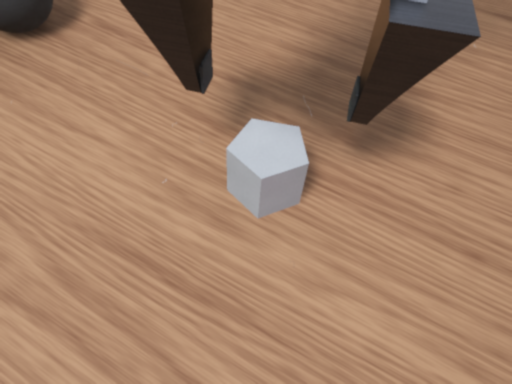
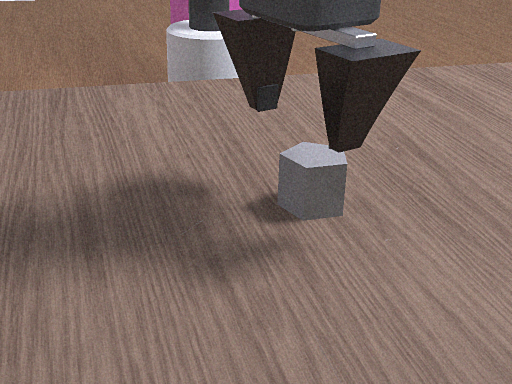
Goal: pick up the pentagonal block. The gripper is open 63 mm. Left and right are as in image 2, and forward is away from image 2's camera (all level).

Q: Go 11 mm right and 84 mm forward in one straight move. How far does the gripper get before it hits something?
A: All the way
